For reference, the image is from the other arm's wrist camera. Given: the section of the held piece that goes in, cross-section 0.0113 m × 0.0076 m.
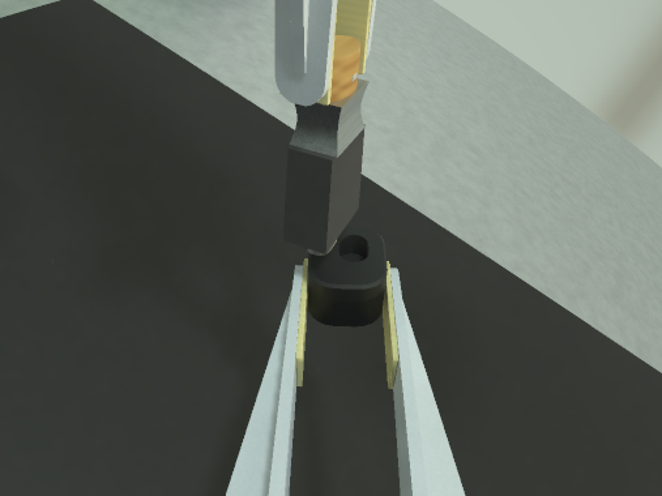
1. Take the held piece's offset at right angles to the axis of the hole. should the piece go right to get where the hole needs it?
yes
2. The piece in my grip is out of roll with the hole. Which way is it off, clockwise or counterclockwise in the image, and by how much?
Clockwise, by 22.7°.
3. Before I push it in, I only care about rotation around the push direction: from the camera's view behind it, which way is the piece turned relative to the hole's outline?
Clockwise
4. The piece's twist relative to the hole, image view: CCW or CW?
CW
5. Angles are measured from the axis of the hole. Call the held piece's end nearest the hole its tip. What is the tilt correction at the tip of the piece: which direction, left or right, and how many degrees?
Right, 1.7°
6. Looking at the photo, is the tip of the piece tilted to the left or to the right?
To the left.
